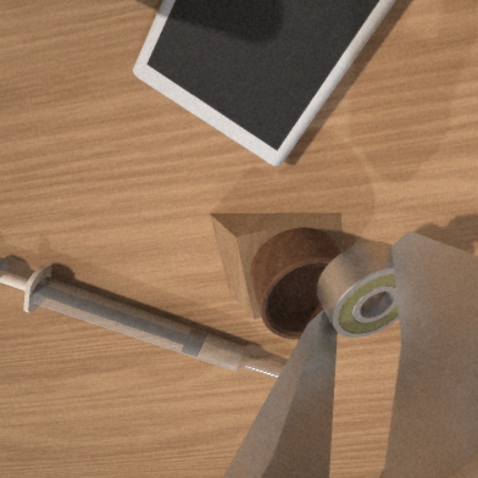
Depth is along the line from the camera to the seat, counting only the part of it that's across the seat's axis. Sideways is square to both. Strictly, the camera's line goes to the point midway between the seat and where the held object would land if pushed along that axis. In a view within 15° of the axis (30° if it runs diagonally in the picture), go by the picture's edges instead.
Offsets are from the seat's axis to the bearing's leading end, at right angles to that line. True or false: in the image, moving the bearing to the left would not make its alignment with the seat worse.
True
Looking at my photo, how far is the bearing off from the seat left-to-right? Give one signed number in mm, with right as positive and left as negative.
+15.0 mm
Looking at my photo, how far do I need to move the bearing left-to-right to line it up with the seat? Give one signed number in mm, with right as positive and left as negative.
-15.0 mm
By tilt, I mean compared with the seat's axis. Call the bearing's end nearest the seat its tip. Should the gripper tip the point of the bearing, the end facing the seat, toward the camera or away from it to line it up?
Away from it
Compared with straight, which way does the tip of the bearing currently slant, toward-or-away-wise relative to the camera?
Toward the camera
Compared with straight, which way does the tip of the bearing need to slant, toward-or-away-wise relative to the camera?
Away from the camera
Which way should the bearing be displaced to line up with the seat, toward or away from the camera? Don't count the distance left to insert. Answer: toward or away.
away
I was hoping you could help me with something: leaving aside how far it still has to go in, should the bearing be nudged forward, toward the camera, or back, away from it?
back
